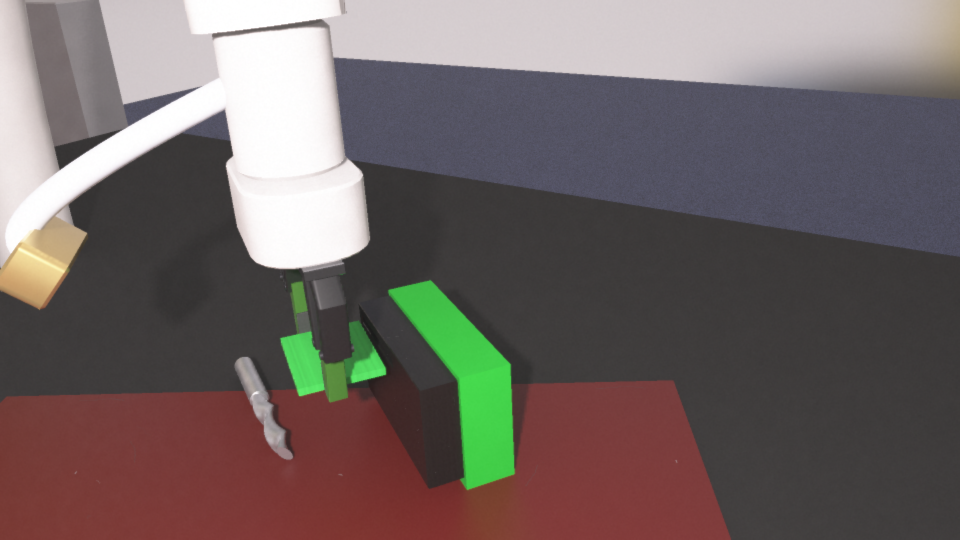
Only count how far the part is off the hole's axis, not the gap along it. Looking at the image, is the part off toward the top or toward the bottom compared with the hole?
It's off toward the bottom of the image.
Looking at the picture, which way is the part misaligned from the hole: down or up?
Down
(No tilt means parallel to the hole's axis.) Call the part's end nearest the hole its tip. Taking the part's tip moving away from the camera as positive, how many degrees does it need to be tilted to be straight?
2°
